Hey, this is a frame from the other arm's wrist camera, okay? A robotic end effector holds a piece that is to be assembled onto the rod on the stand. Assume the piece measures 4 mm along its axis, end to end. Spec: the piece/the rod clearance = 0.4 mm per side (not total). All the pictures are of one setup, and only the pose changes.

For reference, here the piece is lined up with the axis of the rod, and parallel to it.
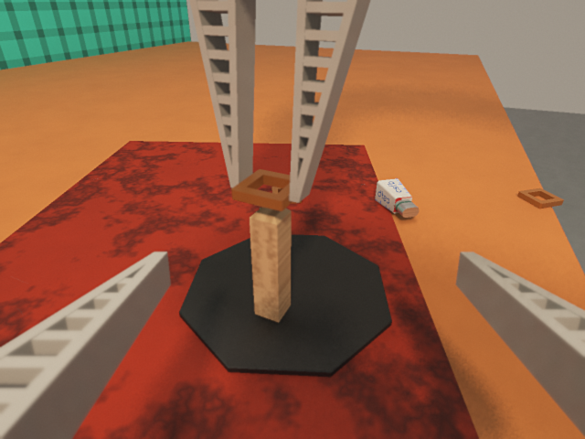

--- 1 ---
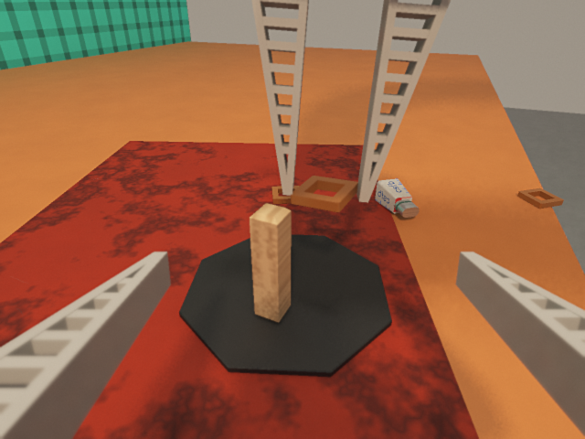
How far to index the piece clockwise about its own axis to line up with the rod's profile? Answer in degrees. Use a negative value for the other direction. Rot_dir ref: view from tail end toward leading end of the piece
-3
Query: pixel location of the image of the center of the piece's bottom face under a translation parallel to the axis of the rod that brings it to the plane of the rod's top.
x=325, y=199

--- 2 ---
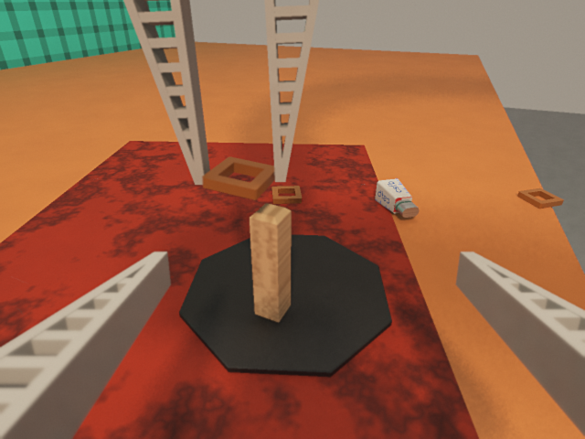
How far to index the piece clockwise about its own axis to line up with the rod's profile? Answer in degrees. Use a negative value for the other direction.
6
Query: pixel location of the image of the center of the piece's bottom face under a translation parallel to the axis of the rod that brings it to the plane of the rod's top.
x=243, y=210

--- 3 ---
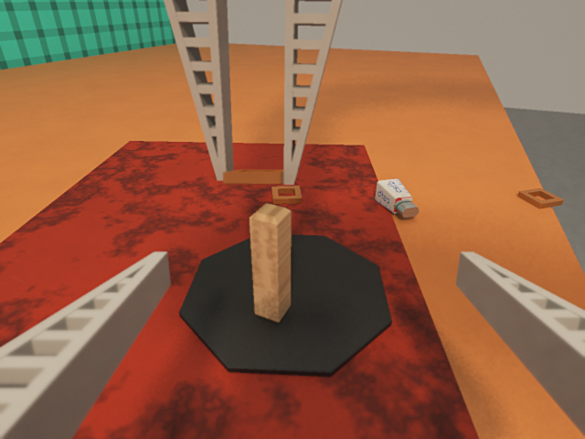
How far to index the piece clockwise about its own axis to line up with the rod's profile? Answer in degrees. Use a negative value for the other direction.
18
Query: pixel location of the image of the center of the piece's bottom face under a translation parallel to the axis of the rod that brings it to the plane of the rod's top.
x=259, y=207

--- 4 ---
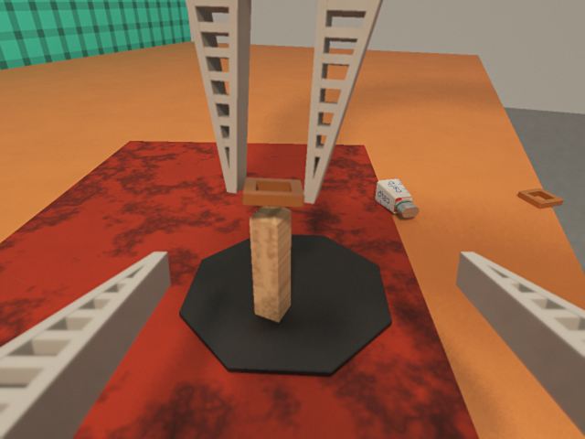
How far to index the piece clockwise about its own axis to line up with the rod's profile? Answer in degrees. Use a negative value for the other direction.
29
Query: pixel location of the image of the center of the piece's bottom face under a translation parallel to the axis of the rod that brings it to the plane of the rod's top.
x=273, y=216
